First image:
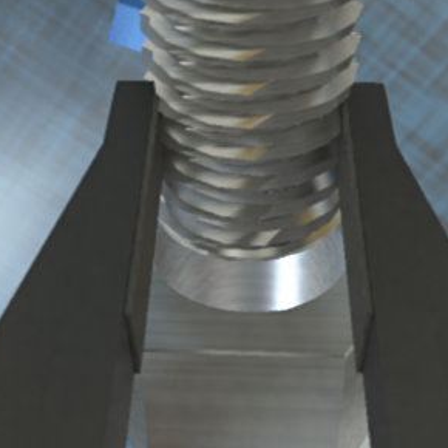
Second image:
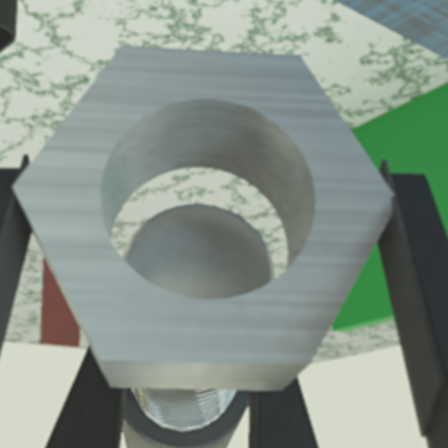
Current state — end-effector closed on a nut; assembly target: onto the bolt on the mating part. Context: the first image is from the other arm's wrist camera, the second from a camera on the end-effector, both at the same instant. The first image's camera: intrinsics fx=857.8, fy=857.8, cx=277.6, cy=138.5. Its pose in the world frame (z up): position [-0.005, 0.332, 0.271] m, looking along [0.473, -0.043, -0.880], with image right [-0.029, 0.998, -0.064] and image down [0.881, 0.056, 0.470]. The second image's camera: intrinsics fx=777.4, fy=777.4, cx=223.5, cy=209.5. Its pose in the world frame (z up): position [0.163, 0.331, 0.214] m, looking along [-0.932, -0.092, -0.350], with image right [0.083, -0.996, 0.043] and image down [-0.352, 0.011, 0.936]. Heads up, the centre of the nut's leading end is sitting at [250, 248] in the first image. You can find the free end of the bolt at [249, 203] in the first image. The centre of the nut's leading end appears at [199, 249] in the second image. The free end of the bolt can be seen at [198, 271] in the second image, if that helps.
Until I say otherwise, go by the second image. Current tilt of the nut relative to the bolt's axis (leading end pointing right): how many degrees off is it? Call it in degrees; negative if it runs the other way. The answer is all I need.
-1
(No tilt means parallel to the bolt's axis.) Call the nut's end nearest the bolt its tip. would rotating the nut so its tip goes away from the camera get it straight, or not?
no
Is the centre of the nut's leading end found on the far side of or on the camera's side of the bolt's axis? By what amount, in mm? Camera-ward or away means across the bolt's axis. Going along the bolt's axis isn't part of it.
0 mm
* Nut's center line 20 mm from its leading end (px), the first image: [248, 366]
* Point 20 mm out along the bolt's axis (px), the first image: [248, 320]
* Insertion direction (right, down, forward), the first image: [0.02, -0.84, -0.55]
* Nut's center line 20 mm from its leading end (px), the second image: [208, 195]
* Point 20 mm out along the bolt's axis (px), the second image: [205, 213]
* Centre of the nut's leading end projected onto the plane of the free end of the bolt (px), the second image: [196, 269]
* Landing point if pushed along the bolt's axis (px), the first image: [251, 201]
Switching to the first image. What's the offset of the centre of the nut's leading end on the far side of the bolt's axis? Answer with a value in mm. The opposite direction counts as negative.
0
